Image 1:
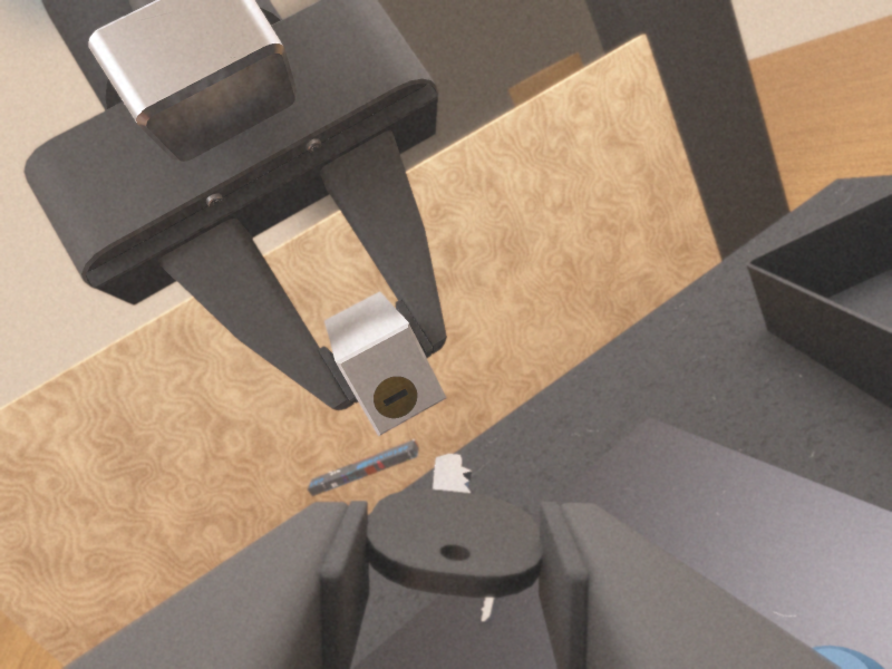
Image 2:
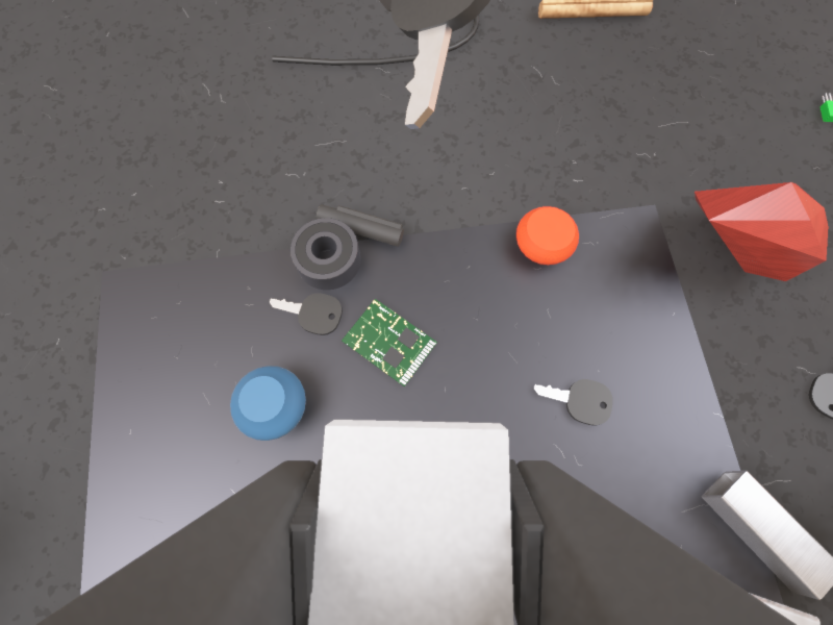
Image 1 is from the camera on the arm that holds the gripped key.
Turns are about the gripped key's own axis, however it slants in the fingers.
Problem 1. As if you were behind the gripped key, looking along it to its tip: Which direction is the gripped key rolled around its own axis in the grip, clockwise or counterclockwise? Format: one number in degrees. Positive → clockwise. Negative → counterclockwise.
6
